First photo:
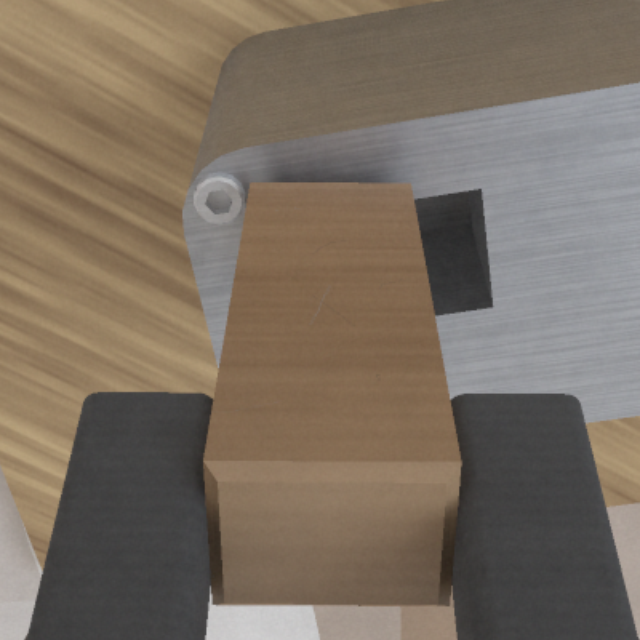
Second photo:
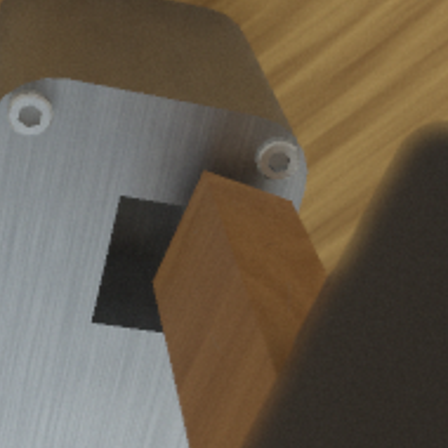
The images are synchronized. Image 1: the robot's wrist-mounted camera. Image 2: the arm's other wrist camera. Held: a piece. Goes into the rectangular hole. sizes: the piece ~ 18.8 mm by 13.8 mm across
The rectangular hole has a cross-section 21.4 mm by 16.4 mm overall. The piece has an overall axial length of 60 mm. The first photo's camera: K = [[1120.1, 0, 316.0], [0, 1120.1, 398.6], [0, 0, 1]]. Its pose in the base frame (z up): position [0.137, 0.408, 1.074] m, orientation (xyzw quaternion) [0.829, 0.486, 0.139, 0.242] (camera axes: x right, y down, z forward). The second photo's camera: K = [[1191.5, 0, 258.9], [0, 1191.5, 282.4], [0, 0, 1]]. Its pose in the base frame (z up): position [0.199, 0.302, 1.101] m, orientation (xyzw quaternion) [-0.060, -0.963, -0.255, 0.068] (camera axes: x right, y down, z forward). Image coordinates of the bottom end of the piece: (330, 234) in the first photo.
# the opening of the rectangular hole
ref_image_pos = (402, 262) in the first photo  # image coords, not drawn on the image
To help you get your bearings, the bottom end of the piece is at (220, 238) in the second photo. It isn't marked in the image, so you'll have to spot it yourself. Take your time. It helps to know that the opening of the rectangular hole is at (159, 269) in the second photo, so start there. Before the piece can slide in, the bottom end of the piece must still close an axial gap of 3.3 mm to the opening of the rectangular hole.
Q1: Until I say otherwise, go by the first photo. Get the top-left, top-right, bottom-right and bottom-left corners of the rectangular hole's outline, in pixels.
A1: (307, 216), (481, 188), (493, 307), (329, 331)
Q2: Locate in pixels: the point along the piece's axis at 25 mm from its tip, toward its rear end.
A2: (330, 330)
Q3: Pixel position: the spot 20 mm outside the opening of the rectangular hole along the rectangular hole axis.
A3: (413, 341)
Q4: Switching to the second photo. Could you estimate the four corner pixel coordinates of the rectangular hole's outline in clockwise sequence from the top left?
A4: (120, 195), (230, 214), (196, 337), (91, 322)
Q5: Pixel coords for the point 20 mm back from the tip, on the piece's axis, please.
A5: (244, 308)
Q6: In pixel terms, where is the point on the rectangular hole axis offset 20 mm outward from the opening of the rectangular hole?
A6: (173, 340)
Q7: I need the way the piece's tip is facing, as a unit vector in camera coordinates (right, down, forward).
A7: [-0.18, -0.49, 0.85]
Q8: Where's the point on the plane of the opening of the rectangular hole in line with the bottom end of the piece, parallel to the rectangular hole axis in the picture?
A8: (217, 228)
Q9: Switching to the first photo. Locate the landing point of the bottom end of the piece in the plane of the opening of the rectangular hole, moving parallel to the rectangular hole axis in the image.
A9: (330, 223)
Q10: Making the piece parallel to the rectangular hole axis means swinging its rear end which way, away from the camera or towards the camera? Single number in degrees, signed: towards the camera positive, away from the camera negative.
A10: -1
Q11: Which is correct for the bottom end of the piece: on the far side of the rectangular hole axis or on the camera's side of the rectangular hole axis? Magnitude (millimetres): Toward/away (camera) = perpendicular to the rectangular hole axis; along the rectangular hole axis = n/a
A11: 6.2 mm to the camera's side
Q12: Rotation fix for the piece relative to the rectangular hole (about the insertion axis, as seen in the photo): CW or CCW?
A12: CCW
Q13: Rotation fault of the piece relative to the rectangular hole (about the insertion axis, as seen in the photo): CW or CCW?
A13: CW
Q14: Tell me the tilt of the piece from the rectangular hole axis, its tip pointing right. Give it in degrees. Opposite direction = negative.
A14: 0
